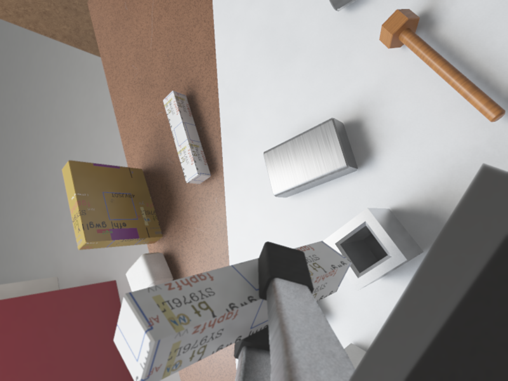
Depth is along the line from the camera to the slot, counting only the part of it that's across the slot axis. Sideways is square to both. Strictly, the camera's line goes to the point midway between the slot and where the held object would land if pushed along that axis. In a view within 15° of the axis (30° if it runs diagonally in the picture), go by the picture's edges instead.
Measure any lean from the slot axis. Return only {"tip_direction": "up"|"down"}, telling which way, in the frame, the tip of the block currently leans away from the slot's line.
{"tip_direction": "up"}

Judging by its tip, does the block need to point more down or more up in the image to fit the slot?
down

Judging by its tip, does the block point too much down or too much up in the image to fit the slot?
up

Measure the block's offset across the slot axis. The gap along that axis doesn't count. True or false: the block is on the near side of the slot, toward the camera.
False

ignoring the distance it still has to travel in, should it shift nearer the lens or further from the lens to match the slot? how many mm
nearer the lens, 4 mm

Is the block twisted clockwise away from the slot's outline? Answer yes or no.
No

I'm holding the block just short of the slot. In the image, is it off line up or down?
down

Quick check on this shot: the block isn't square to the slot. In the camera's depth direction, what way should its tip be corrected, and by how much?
Away from the camera, 8.0°
